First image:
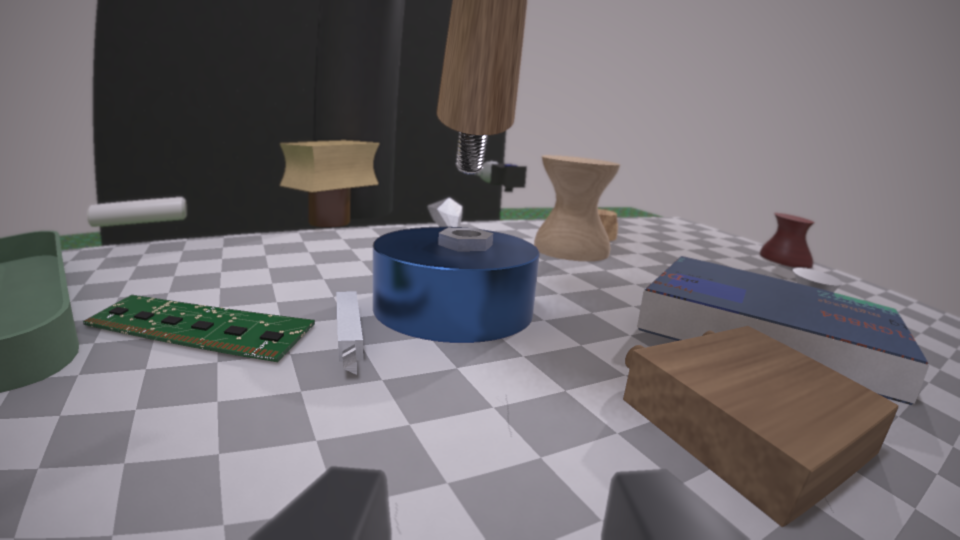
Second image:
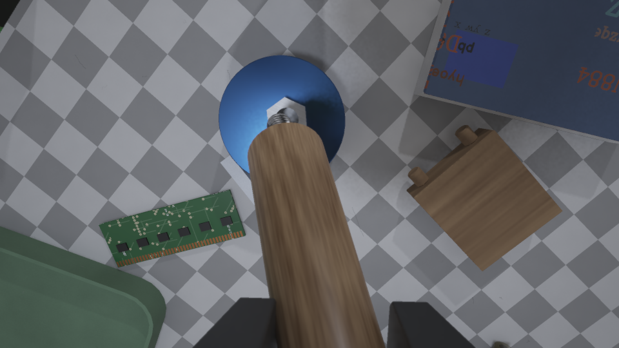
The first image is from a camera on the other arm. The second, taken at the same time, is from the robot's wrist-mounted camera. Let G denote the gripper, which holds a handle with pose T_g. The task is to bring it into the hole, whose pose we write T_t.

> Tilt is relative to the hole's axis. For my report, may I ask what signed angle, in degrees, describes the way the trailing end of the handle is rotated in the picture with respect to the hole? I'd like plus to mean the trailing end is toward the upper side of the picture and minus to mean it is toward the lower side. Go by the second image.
-26.4°
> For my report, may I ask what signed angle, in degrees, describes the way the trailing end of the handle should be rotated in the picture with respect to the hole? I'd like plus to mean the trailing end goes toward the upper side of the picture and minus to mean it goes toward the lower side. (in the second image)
+26.4°
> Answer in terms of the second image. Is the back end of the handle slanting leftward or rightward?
It slants rightward.
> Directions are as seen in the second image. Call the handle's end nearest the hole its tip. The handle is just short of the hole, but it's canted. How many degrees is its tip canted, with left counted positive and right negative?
+13.1°
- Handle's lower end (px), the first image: [469, 166]
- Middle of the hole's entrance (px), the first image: [466, 233]
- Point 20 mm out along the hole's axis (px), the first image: [469, 179]
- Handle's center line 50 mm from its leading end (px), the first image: [485, 37]
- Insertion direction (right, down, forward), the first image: [-0.06, 0.95, 0.31]
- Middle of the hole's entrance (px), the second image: [286, 119]
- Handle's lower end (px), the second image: [279, 123]
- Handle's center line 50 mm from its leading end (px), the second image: [300, 216]
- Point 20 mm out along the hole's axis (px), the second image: [281, 122]
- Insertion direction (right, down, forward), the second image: [0.03, -0.23, 0.97]
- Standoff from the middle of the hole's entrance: 24.9 mm
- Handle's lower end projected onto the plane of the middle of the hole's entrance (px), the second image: [286, 120]
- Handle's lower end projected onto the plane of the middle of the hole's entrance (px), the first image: [465, 233]
